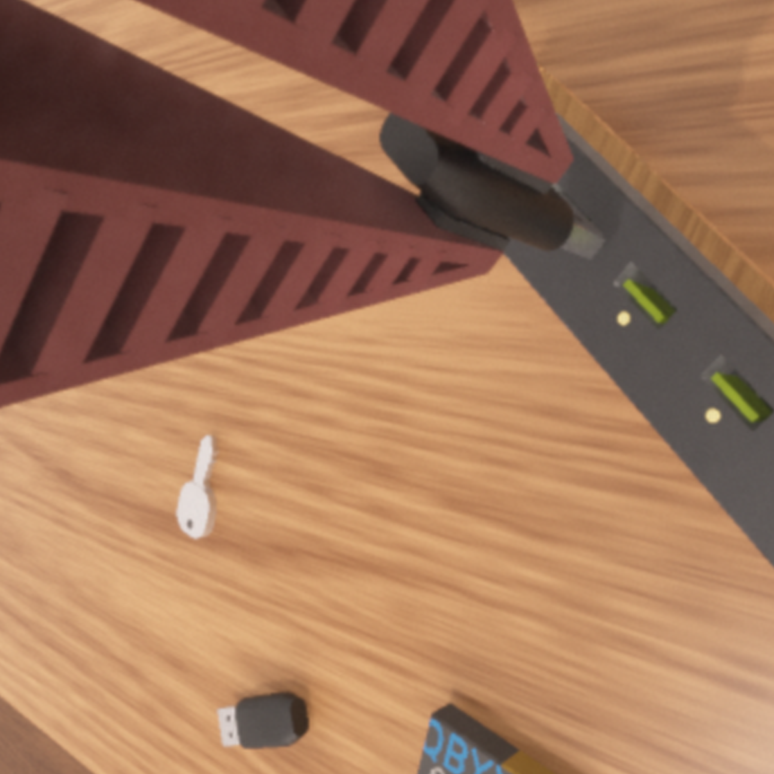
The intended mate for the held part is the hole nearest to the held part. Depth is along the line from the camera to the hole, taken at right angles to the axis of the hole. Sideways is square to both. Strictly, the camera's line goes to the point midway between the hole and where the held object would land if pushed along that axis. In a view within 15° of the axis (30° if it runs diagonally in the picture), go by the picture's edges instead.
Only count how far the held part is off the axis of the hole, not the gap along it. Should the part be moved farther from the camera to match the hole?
Yes

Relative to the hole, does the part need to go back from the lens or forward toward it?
Back from the lens, 6 mm.

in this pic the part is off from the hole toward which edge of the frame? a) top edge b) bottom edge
b

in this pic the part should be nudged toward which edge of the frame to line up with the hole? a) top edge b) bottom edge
a

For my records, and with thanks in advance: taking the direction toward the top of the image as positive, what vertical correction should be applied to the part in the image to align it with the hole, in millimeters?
+1 mm
